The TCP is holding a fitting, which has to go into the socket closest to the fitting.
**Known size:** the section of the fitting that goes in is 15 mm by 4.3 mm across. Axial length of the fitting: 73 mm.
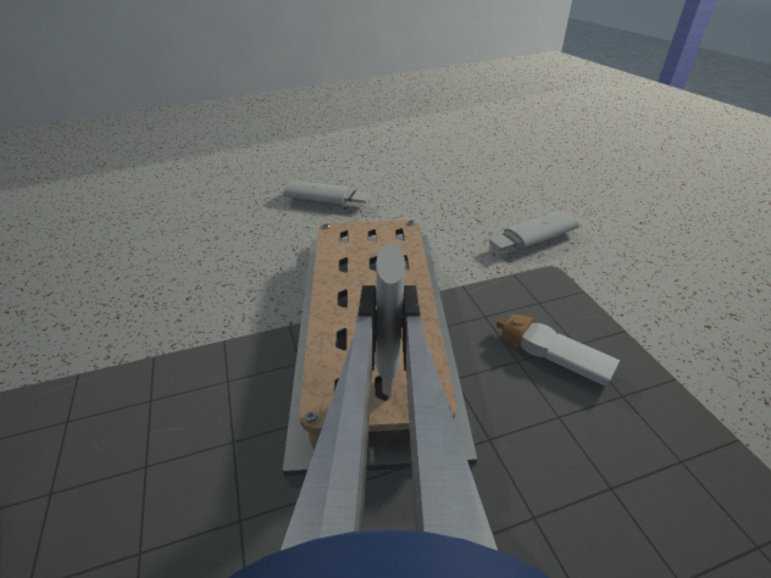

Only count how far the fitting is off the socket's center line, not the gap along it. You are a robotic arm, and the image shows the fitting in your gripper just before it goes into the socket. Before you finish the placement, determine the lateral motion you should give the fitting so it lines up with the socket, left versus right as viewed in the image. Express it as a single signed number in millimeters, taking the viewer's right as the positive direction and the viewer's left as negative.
-2.8 mm
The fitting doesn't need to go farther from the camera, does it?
No, it doesn't.
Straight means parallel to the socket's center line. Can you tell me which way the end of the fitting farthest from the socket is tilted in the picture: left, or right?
Right
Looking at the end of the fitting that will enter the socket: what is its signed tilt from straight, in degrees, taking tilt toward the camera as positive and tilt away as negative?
-2°
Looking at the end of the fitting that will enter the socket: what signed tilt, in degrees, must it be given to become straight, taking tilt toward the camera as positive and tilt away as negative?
2°
